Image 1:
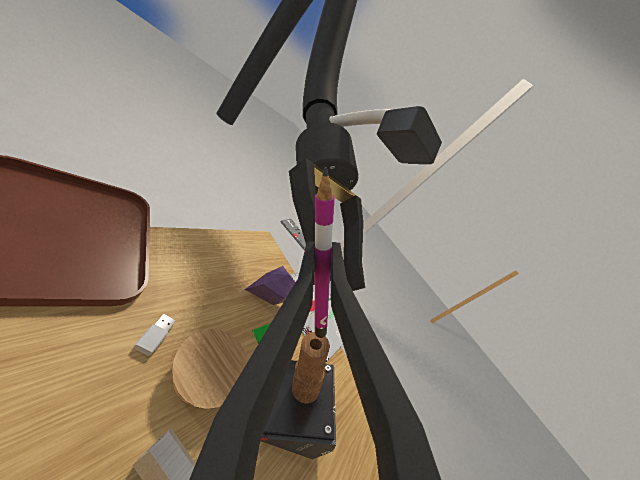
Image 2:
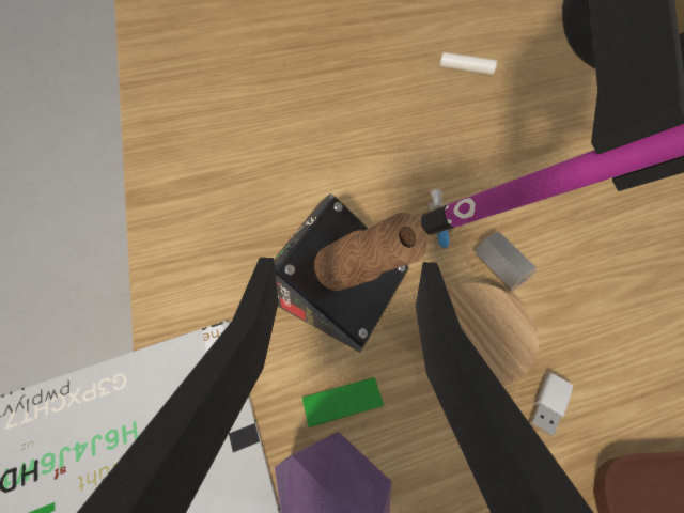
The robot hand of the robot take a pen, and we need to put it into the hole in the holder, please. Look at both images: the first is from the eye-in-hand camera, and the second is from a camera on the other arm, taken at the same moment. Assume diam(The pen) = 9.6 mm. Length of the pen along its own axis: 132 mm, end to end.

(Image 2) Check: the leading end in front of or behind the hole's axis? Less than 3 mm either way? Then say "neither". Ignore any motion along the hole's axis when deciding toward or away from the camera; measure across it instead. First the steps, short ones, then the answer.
Image 2: leading end at (426, 224), hole at (407, 236)
Image 1: leading end at (320, 332), hole at (315, 344)
Let g be the gap along the axis, d the offset away from image 2's camera, and s the offset downward in image 2
s ≈ -1.8 mm
In image 2 it looks 9.4 mm out along the axis: 0.67 g + 0.74 d + 0.01 s = 9.4
In image 1 it looks 8.7 mm out along the axis: 0.58 g - 0.77 d + 0.27 s = 8.7
Solving: g = 14.9 mm, d = -0.7 mm
Answer: neither

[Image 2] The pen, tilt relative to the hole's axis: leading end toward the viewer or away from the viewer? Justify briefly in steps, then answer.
Leading end at (426, 224)
50 mm back along its center line: (545, 183)
If it were straight, that would be at (531, 178)
The difference has a component of 12.6 px away from the viewer
At about 1.75 px/mm, that's 12.6 / 1.75 = 7.2 mm
Its tail end leans asin(7.2 / 50) = 8° that way, so its leading end points toward the viewer
Answer: toward

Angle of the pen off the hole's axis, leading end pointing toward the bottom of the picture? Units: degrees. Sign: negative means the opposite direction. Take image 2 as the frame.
-4

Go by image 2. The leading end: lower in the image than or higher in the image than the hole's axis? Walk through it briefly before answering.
Leading end at (426, 224), hole at (407, 236)
Gap along the axis ≈ 14.9 mm
Pushed straight in, it lands at (404, 233)
Its miss has a component of 3.9 px toward the top of the picture
Scale that way ≈ 2.21 px/mm
Offset = 3.9 / 2.21 = 1.8 mm
Answer: higher
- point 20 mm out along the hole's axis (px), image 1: (319, 328)
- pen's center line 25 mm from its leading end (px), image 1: (321, 313)
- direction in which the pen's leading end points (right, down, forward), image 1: [-0.01, 0.80, 0.60]
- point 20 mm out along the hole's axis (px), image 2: (438, 224)
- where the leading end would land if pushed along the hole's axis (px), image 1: (318, 344)
